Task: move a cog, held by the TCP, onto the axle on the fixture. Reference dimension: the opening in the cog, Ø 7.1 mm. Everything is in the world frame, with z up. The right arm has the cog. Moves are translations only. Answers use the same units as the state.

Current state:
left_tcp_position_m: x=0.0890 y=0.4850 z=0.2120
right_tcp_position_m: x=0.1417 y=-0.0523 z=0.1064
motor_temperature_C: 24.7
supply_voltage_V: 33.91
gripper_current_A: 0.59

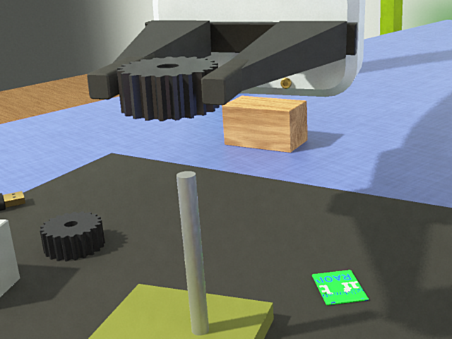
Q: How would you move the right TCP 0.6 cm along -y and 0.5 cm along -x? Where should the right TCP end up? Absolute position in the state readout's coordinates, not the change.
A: x=0.1367 y=-0.0583 z=0.1064
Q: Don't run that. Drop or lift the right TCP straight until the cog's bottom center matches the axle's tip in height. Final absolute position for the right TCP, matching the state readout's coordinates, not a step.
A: x=0.1417 y=-0.0523 z=0.0804
